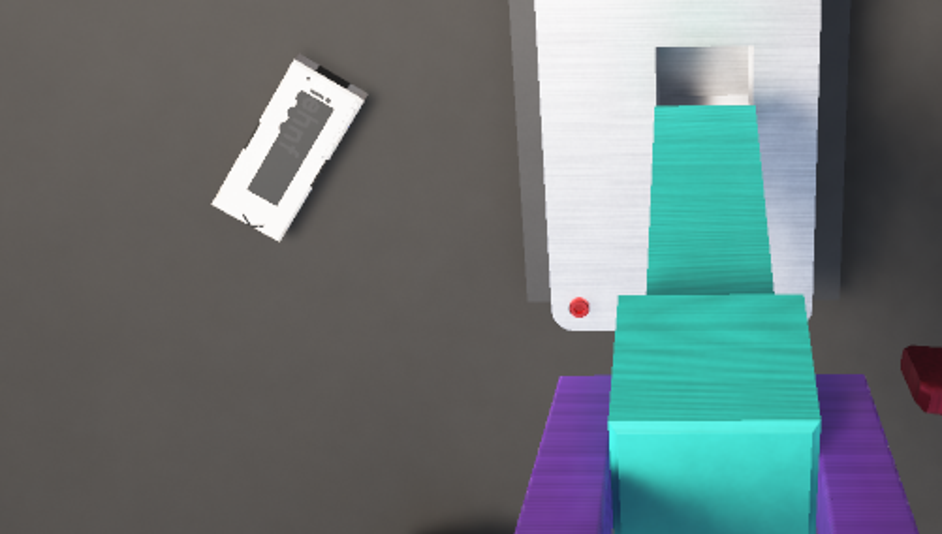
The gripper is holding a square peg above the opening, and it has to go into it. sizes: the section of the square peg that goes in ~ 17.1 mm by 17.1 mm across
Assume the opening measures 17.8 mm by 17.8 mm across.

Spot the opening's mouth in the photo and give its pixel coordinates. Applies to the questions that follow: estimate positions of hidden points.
[704, 92]
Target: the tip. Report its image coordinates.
[705, 150]
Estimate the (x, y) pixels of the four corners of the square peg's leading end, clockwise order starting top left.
[654, 106], [755, 105], [753, 192], [656, 193]
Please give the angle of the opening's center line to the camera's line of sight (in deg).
20°
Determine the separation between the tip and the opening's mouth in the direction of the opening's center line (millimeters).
18 mm
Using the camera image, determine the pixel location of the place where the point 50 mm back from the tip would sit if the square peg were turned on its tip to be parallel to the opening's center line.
[708, 285]
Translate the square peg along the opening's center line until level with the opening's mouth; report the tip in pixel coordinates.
[704, 114]
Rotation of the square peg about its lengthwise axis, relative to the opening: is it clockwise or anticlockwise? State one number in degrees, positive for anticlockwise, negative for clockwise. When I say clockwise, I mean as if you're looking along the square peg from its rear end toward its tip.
0
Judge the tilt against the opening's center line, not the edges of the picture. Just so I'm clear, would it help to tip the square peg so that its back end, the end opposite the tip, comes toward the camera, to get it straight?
Yes
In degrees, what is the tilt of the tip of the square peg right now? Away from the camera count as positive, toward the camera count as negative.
-6°
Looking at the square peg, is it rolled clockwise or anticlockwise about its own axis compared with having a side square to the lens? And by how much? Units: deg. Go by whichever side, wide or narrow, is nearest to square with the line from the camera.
clockwise, 1°
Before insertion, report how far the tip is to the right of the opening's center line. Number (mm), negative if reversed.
0
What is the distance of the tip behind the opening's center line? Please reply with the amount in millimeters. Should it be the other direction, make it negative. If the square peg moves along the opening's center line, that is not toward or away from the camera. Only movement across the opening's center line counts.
4
